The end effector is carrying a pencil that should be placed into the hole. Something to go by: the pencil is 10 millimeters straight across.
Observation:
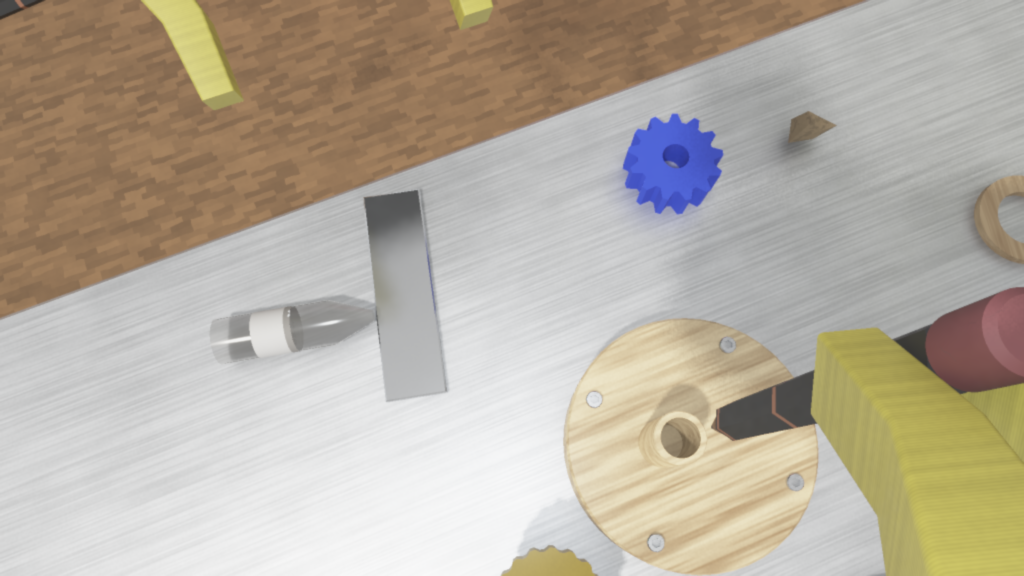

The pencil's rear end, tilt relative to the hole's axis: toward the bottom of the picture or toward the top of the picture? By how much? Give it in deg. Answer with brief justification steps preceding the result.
Leading end at (712, 427)
50 mm back along its center line: (774, 408)
If it were straight, that would be at (774, 408)
The difference has a component of 0.0 px toward the top of the picture
At about 4.81 px/mm, that's 0.0 / 4.81 = 0.0 mm
Its rear end leans asin(0.0 / 50) = 0° that way
So: 0°
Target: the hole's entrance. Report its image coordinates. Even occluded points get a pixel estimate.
(680, 437)
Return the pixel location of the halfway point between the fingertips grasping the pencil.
(907, 366)
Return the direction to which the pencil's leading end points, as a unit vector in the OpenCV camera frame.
[0.01, 0.27, 0.96]
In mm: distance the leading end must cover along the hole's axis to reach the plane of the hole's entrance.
Hard to tell when looking along the axis: probably 29 to 55 mm. A look from the side would help.
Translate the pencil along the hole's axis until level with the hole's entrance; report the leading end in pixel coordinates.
(682, 436)
